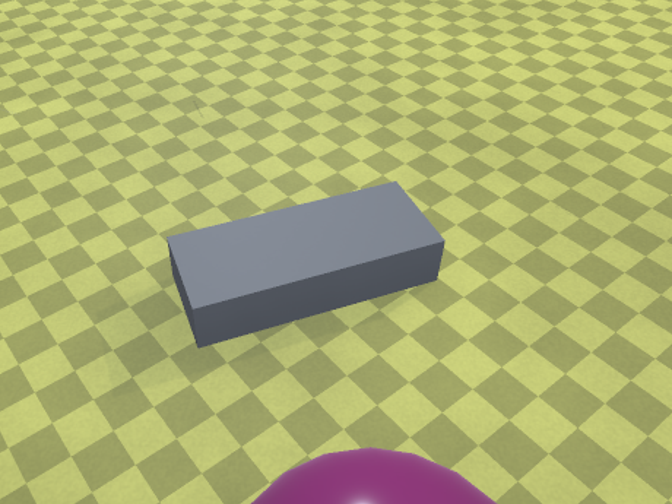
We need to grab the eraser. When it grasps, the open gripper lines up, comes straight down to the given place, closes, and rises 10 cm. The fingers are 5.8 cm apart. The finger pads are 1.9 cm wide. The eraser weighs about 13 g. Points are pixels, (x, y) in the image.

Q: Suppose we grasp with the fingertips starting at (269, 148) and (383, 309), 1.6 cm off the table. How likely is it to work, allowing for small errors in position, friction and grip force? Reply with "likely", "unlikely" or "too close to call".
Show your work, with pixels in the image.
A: Way in: clear.
Between the pads: nothing. They close 0.4 cm short of it.
Answer: unlikely
